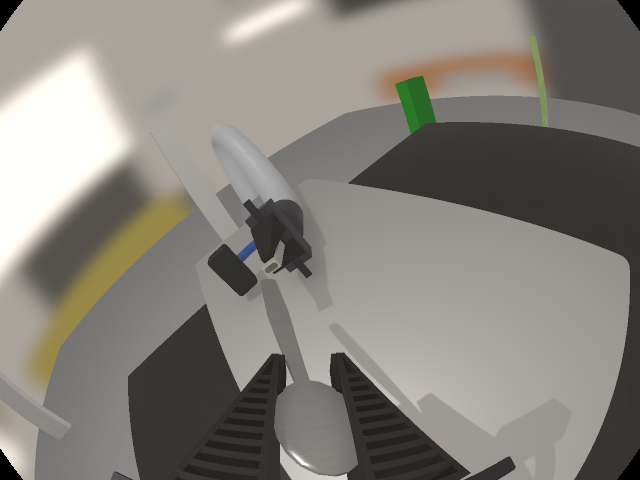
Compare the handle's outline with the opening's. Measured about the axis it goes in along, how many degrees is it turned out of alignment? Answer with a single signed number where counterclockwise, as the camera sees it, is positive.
-42 degrees

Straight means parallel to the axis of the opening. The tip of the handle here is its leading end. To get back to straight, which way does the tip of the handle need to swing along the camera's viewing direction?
Toward the camera

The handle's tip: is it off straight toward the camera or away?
Away, by 14°.

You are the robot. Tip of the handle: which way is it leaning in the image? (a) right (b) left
b

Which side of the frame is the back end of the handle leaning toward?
Right
